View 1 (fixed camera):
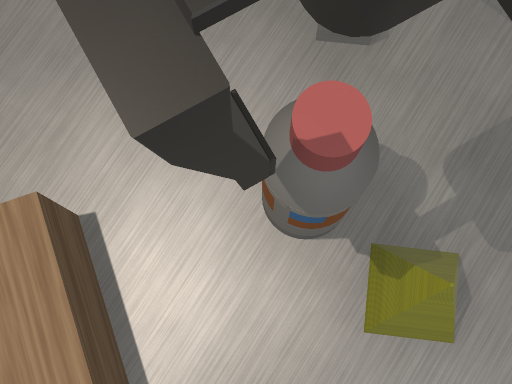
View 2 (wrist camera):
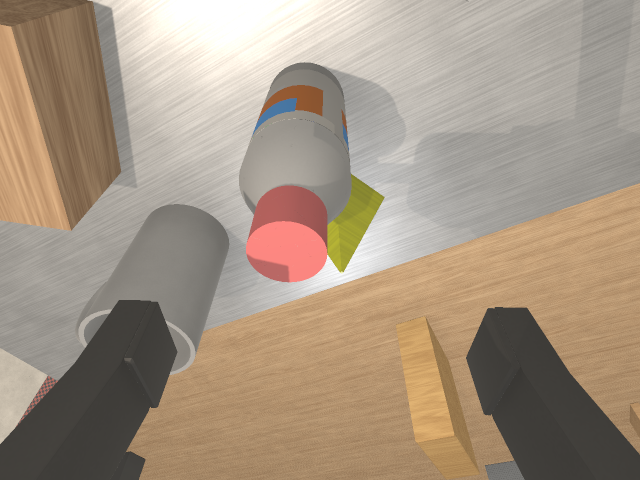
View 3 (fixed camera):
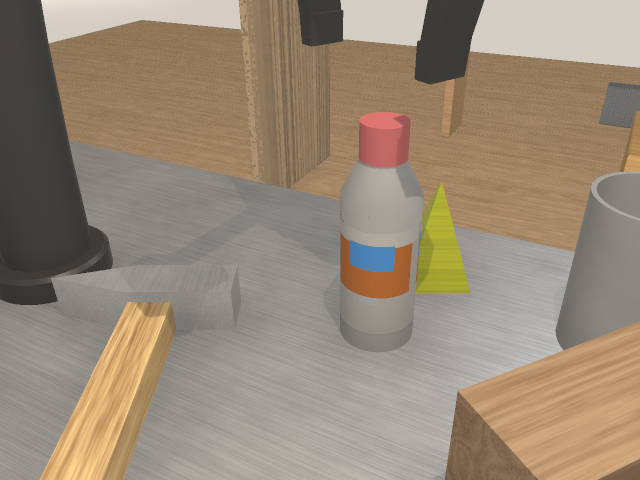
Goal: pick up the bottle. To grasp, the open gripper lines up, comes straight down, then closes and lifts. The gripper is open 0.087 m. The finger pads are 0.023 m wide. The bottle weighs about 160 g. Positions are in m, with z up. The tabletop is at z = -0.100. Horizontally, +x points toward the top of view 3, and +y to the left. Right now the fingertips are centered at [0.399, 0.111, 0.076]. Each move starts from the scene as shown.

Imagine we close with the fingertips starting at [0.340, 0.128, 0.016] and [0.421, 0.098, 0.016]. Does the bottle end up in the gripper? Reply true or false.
true

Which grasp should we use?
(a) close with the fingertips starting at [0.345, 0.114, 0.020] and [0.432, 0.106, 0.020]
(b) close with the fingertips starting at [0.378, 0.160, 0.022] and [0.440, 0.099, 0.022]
(a)

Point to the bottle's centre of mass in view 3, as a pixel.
[379, 249]

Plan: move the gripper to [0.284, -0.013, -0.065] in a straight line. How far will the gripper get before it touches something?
About 0.057 m

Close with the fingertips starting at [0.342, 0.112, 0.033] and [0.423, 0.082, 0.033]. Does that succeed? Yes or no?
Yes

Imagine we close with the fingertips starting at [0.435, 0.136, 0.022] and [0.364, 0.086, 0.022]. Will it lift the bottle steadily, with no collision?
Yes.

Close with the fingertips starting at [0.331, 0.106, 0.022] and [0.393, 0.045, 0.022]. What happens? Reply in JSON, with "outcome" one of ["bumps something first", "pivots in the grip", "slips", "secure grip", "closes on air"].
{"outcome": "closes on air"}

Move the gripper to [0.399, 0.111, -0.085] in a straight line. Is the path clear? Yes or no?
No

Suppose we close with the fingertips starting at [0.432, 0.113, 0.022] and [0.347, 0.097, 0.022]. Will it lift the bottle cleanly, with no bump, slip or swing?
Yes

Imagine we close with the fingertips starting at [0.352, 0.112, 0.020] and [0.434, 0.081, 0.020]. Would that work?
Yes.
